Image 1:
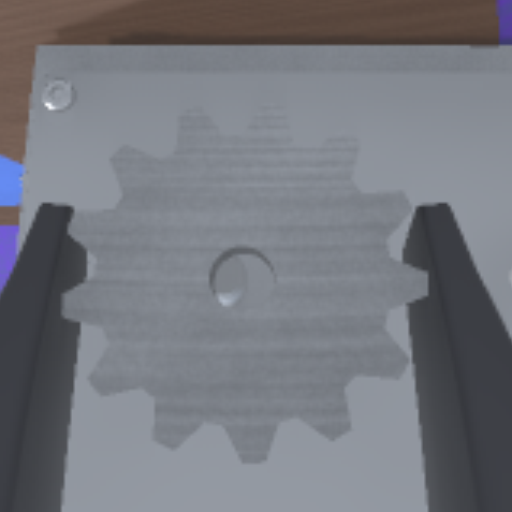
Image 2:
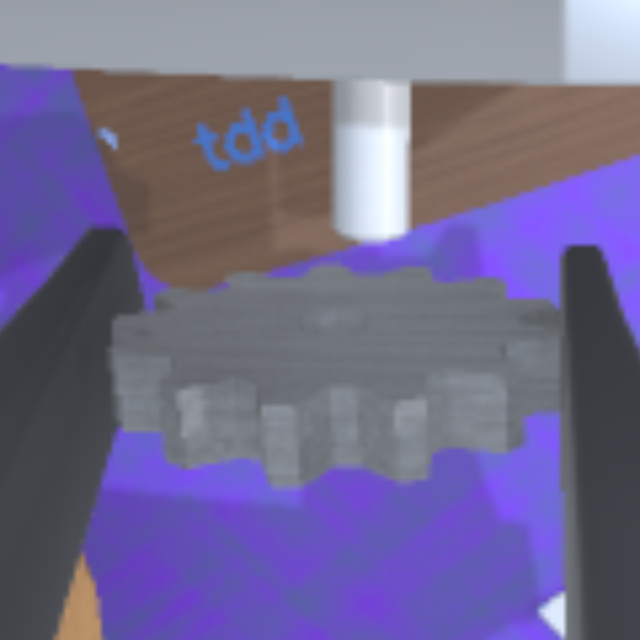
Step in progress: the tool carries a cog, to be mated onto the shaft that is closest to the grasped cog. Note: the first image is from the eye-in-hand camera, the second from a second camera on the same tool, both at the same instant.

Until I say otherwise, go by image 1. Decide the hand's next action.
Shift the cog 4 mm left and 2 mm up in the image. Then push it straight on.
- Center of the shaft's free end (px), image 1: (219, 274)
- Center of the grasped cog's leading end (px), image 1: (244, 283)
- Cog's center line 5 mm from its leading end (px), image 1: (243, 280)
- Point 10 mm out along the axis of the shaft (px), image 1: (217, 266)
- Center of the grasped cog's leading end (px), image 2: (334, 322)
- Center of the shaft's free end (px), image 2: (371, 234)
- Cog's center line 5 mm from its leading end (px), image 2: (337, 365)
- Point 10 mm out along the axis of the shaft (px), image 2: (372, 321)
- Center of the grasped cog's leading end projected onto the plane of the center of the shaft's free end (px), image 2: (333, 238)
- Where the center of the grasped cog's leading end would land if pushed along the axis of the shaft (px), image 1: (244, 289)
